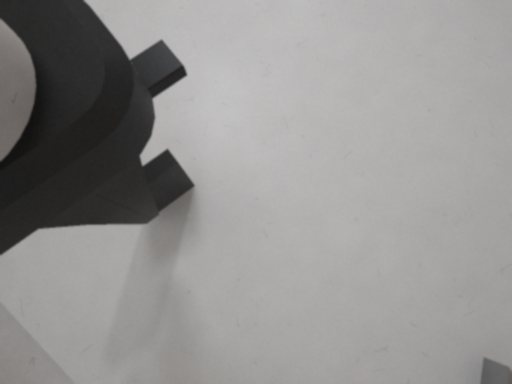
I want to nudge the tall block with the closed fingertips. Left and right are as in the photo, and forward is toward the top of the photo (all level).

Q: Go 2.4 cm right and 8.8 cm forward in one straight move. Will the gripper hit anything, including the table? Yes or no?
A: Yes
